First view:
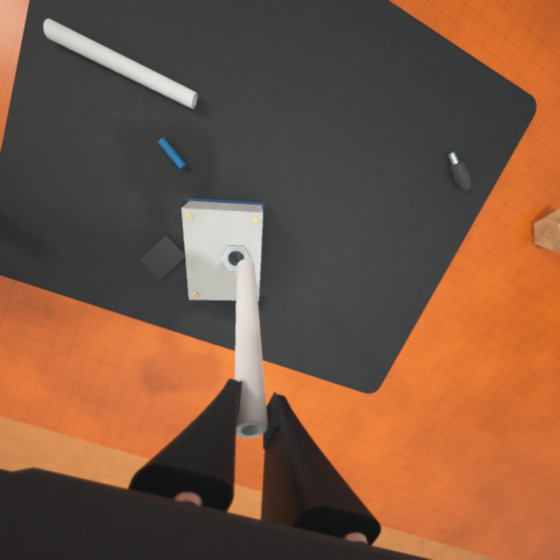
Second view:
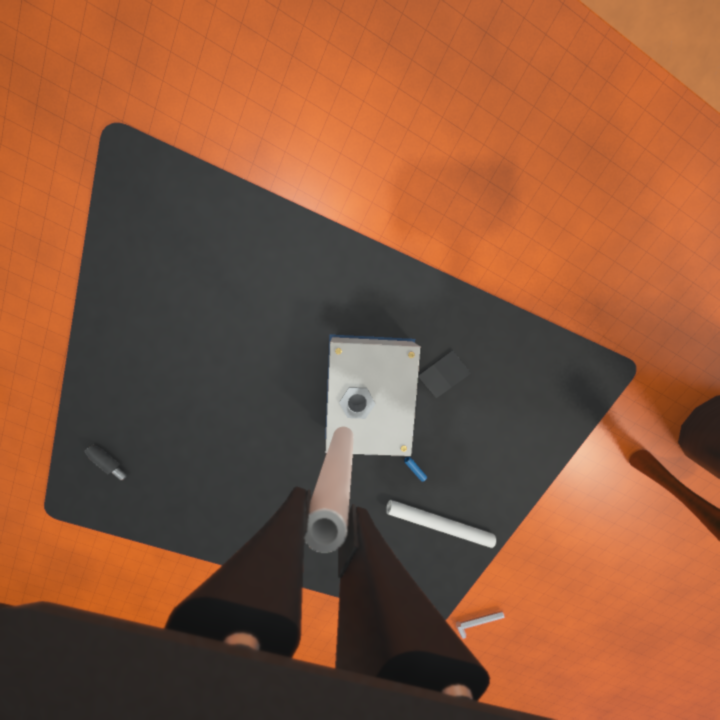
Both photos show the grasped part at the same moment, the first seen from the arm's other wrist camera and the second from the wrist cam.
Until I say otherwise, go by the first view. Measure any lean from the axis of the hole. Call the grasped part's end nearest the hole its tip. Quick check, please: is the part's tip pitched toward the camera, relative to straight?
Yes
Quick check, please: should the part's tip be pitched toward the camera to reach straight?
No
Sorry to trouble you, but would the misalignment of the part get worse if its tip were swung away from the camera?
No
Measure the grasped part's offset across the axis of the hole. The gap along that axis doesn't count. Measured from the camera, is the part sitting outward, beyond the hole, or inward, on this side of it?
Inward
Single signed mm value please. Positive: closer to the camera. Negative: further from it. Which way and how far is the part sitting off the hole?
9.4
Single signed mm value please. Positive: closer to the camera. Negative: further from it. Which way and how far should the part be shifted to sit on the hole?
-9.4
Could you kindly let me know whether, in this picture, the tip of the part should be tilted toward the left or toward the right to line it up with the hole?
The tip should be tilted toward the right.
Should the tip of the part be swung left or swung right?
It should be swung right.
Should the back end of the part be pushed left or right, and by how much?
Left, 3°
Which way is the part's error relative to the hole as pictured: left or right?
Right
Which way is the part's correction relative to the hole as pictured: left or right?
Left
